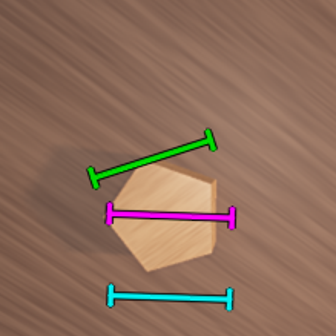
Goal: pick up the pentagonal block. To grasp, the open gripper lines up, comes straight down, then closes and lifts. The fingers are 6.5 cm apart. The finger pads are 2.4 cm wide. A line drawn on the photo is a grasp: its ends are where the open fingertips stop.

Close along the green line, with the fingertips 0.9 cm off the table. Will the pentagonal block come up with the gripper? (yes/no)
no
